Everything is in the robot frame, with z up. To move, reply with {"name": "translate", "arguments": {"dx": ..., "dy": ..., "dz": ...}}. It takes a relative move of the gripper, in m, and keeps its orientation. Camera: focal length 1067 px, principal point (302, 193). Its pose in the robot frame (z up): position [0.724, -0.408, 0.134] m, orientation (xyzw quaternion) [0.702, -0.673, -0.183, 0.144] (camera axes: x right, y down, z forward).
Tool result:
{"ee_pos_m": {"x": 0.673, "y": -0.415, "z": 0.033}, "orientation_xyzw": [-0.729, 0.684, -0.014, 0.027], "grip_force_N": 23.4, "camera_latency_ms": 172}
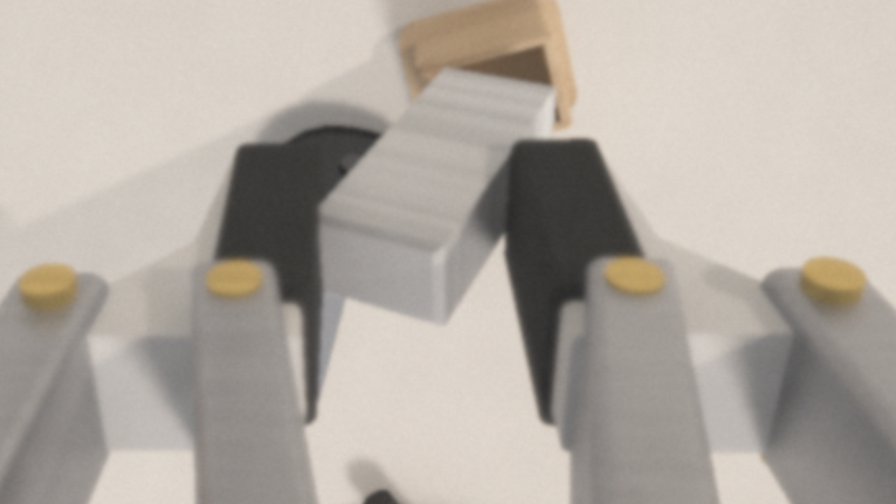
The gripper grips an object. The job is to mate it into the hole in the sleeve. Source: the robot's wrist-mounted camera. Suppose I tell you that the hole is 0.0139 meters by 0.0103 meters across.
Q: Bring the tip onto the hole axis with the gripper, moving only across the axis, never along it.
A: {"name": "translate", "arguments": {"dx": 0.000, "dy": 0.000, "dz": 0.000}}
